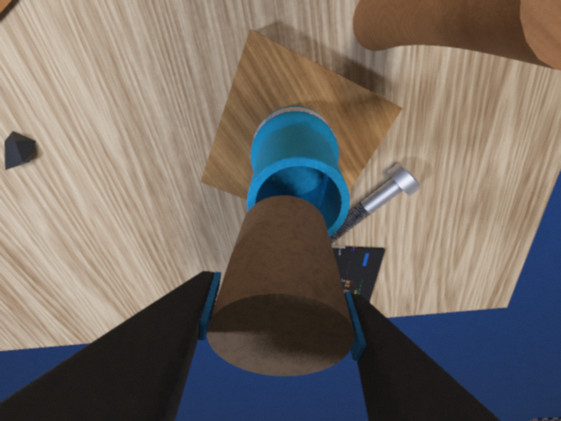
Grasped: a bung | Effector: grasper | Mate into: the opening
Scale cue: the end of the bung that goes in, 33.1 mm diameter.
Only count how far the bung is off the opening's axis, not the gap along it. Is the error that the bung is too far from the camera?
Yes

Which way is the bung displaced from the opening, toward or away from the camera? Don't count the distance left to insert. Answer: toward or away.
away

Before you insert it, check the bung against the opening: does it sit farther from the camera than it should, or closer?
Farther

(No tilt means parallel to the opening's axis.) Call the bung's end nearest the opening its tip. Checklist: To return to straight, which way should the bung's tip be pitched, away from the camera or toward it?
The tip should be pitched 4° away from the camera.

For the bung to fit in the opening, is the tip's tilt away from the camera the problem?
No

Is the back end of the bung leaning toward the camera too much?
No

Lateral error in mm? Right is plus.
-6 mm
